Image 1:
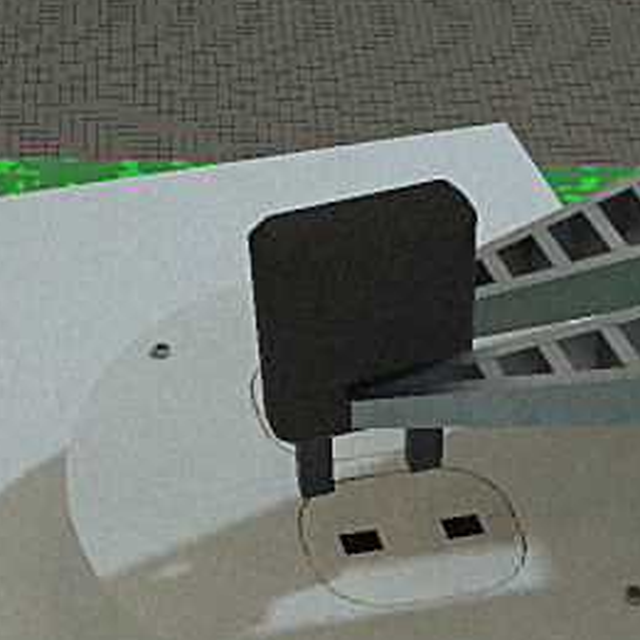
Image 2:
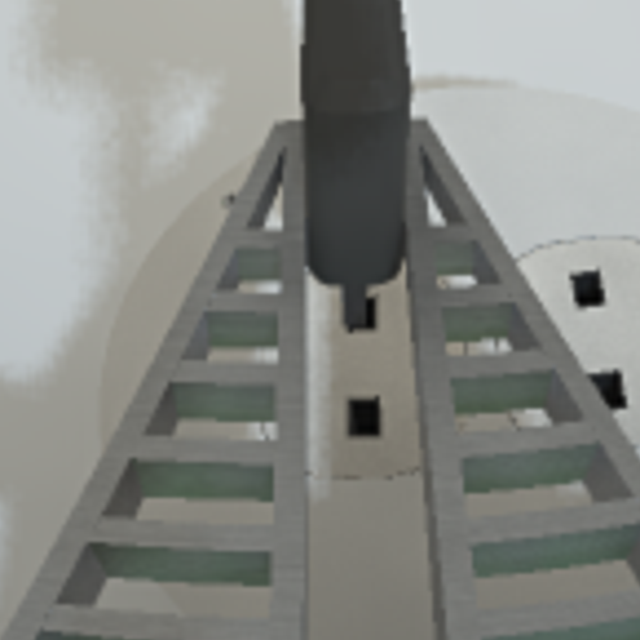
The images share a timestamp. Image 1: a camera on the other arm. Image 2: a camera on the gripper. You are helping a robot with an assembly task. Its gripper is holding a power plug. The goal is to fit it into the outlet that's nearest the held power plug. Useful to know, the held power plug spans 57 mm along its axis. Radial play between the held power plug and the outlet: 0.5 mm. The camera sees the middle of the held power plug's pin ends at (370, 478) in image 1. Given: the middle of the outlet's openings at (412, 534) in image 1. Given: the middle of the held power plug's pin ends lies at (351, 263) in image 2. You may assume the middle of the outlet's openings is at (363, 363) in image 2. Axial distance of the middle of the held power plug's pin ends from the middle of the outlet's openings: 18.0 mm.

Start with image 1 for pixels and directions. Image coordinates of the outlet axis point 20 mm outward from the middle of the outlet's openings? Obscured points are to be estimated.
(424, 462)
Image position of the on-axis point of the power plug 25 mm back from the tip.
(366, 371)
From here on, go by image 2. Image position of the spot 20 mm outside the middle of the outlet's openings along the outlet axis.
(352, 310)
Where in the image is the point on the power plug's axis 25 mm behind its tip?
(352, 164)
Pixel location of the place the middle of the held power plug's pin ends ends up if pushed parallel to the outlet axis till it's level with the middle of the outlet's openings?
(360, 313)
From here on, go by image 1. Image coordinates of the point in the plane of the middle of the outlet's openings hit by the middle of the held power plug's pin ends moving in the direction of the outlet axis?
(362, 543)
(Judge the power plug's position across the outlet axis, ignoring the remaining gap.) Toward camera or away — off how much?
4.4 mm toward the camera.
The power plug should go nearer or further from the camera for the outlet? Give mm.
Further, 4.4 mm.
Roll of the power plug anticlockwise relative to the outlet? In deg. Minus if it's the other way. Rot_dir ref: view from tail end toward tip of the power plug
1
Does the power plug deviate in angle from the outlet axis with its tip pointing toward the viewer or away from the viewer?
Toward
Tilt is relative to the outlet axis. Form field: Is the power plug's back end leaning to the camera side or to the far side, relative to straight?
The back end leans 3° to the far side.
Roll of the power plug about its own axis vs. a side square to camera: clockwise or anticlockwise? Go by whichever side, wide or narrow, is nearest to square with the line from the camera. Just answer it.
Anticlockwise
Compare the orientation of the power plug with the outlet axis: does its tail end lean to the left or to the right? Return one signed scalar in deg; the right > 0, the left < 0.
-7
